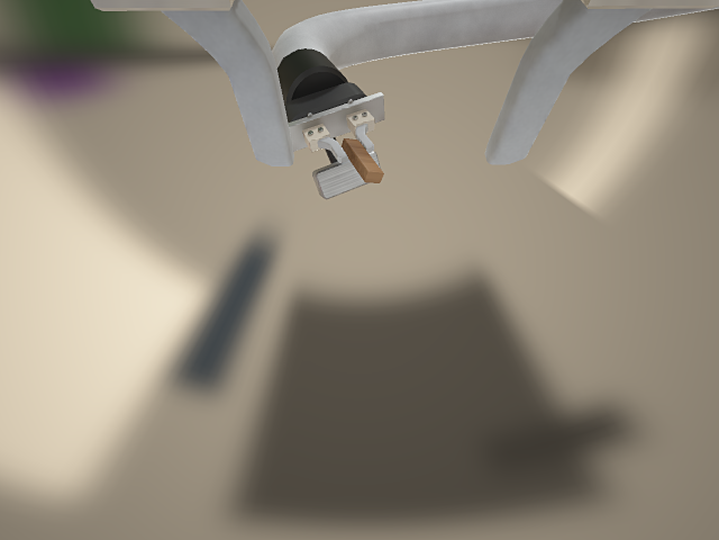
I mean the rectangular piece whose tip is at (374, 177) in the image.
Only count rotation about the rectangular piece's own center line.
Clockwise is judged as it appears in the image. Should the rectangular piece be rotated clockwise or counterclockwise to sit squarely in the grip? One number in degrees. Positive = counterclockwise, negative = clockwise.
27

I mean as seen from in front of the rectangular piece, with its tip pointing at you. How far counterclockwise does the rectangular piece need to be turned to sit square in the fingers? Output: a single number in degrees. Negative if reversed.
27

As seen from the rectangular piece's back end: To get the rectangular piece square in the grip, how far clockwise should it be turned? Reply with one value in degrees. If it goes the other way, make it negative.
27

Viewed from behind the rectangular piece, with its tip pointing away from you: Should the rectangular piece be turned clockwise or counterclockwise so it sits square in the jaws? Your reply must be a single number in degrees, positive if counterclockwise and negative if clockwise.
-27
